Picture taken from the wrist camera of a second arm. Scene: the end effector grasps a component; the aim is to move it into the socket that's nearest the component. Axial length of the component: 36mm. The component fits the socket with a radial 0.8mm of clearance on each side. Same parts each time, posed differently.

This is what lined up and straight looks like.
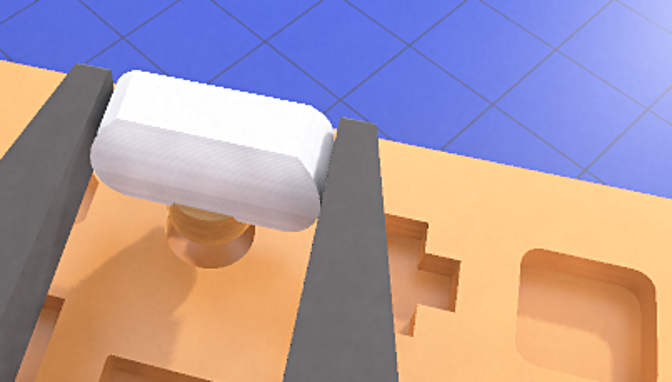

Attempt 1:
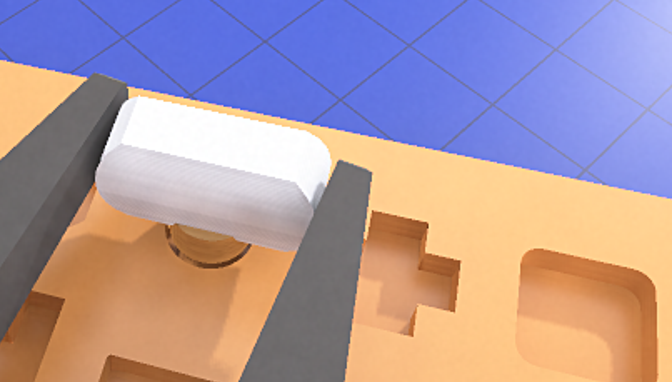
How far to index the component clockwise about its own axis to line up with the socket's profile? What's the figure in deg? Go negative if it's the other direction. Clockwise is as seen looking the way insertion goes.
0.0

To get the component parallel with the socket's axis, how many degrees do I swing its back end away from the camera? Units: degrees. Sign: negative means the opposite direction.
0.1

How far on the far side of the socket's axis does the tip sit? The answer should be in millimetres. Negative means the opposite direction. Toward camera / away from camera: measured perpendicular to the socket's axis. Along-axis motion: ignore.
0.0

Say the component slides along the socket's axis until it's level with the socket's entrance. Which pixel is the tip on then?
(210, 228)

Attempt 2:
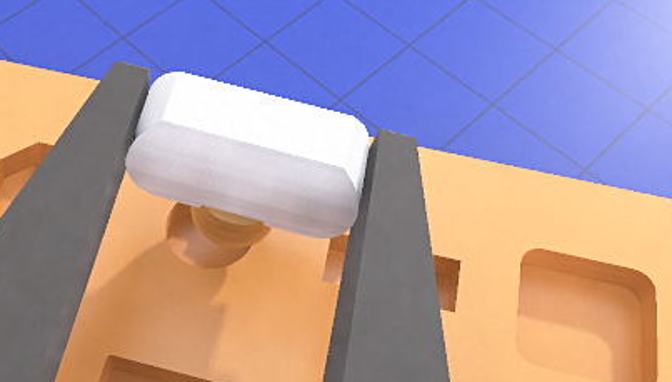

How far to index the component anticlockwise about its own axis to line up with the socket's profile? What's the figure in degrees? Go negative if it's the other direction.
-1.0

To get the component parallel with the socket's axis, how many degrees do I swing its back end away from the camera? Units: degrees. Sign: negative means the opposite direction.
0.9

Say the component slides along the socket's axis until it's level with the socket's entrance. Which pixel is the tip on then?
(231, 229)

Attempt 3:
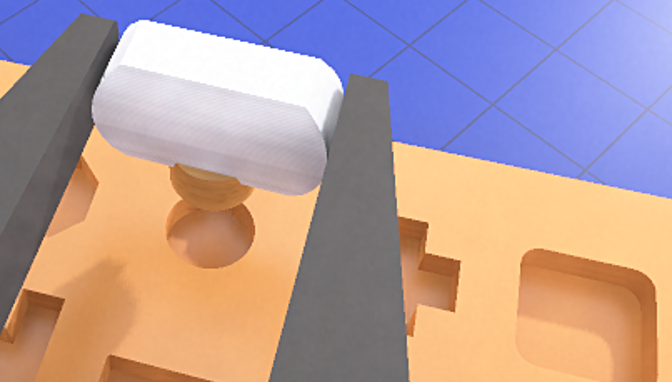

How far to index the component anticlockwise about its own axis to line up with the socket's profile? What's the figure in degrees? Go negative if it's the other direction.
1.8

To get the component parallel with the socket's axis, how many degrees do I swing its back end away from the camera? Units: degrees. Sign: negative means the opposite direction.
-2.9

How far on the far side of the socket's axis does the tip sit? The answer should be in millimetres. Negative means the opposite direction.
3.1

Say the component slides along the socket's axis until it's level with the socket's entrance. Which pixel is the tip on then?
(212, 217)

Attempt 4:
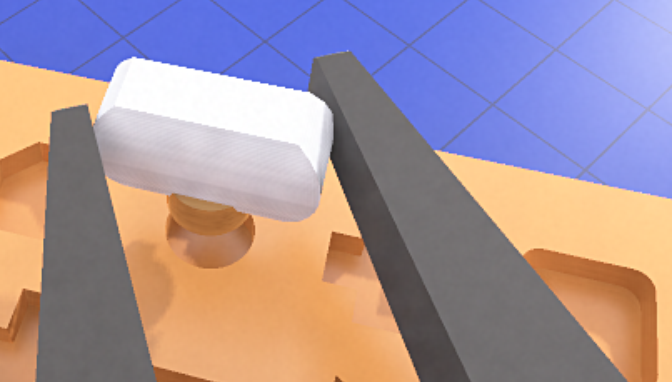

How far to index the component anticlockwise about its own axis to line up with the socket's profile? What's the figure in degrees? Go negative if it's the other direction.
0.0

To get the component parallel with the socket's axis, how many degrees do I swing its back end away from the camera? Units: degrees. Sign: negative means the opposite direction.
0.0

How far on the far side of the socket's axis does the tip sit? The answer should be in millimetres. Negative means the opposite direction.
0.6

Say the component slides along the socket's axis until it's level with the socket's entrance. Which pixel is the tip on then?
(209, 226)

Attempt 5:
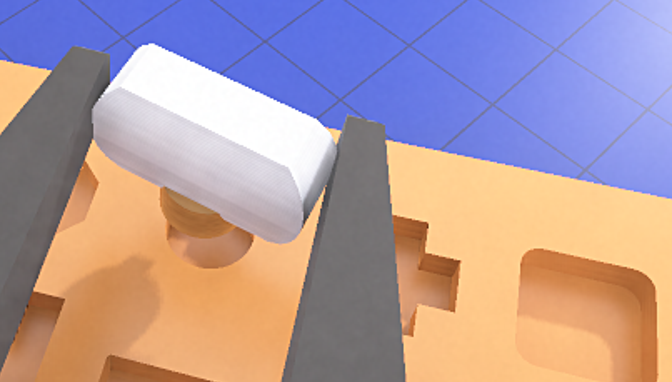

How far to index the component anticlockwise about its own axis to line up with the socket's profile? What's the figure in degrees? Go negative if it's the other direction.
13.6

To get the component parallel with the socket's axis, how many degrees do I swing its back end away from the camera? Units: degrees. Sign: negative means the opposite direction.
0.9

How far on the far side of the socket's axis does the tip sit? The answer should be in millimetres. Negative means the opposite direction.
-0.7

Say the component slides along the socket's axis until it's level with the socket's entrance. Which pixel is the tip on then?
(202, 231)

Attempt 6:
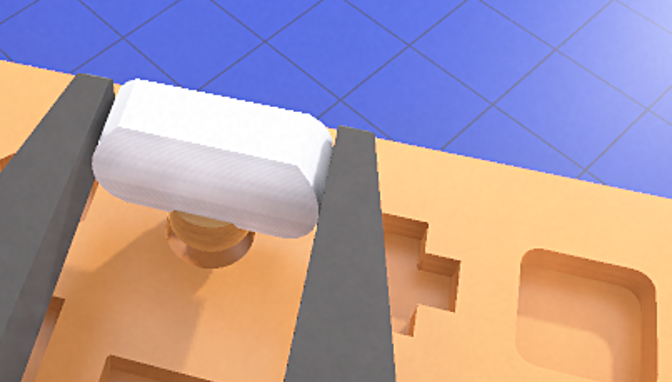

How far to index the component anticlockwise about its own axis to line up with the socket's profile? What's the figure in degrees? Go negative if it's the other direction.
0.0

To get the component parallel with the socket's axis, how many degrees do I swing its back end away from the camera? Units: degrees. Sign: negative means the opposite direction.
-0.1

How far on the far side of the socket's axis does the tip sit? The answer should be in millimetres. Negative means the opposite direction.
0.1

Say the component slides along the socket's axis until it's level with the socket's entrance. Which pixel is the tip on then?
(210, 228)

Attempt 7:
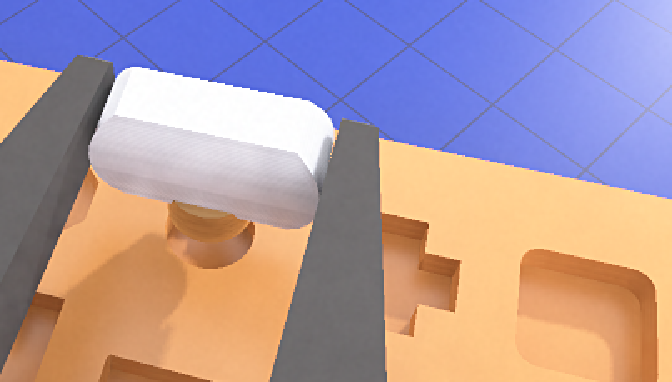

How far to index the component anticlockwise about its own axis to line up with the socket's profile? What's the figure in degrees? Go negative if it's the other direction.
0.0

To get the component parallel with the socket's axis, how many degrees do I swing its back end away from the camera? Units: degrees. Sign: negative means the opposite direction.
0.0

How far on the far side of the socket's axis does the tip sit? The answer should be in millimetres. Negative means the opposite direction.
0.0

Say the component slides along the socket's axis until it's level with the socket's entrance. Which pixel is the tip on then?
(210, 228)
